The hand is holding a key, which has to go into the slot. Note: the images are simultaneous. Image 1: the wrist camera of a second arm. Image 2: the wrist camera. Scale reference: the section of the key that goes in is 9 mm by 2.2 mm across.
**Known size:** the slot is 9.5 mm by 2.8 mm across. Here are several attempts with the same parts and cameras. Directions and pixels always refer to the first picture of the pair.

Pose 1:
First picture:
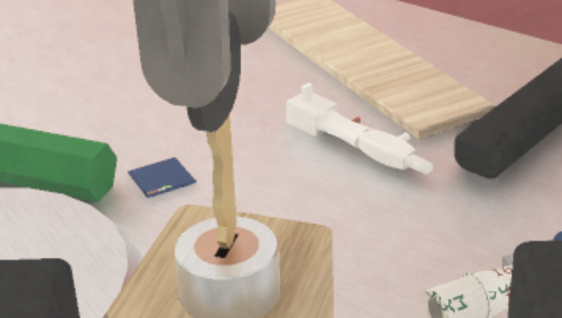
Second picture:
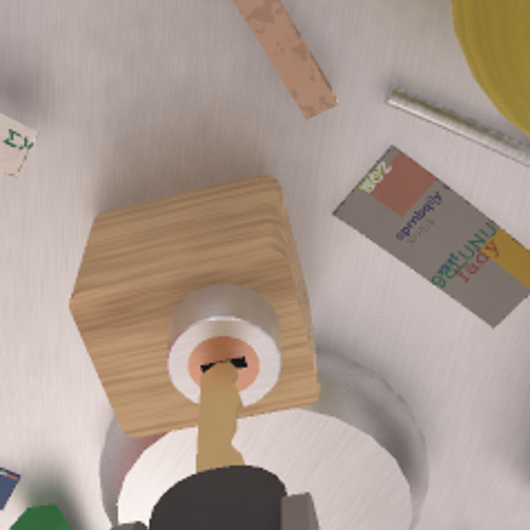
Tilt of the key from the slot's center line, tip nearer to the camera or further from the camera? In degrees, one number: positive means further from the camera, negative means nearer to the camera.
0.0
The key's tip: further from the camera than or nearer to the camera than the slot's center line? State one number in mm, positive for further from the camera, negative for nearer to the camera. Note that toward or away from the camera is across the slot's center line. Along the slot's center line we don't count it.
0.0
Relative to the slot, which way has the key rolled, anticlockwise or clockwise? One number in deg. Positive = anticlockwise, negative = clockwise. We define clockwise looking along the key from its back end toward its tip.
0.0
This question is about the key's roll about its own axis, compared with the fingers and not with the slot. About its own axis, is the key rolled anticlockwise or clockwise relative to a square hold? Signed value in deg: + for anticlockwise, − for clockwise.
0.0
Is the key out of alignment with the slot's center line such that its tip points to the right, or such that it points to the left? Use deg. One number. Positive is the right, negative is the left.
0.0

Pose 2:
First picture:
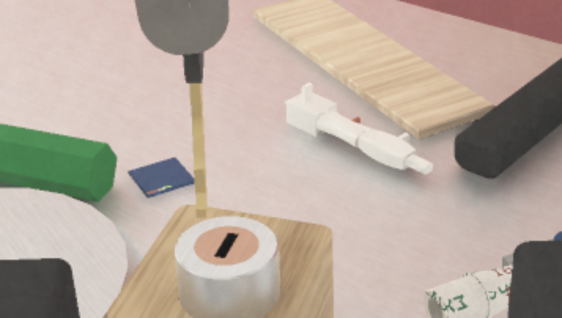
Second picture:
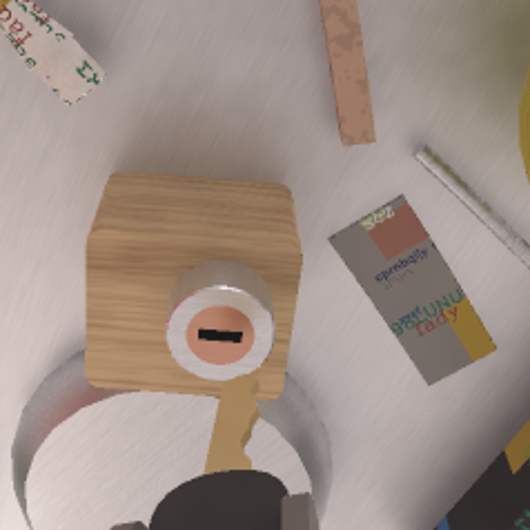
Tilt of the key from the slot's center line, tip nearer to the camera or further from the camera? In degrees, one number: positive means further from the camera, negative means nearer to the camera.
-6.1
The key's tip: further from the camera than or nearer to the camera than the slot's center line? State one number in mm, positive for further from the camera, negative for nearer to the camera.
-4.2
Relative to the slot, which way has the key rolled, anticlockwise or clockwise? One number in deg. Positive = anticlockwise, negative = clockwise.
19.8
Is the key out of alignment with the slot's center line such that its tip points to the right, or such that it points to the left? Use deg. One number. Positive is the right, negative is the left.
-1.6
